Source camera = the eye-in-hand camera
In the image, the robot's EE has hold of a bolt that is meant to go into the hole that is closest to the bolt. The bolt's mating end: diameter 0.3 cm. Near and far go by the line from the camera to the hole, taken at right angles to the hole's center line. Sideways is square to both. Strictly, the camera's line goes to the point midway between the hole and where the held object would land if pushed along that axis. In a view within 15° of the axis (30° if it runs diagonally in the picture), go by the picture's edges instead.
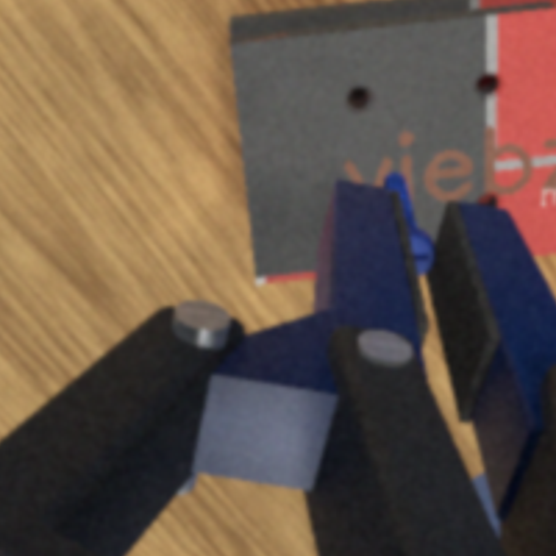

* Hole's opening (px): [359, 99]
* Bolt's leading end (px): [394, 182]
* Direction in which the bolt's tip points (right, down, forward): [0.03, -0.52, 0.85]
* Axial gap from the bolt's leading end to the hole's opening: 36.7 mm
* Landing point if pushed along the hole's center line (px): [361, 95]
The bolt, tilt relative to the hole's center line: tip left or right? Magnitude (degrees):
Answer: Can't tell exactly from this view: probably between 43° left and 16° right. A closer look or another angle would help.
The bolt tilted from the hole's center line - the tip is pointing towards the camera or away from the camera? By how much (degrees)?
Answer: Unclear from this view: somewhere between 51° towards and 12° away. A closer look or another angle would help.
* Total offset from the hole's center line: 0.8 mm
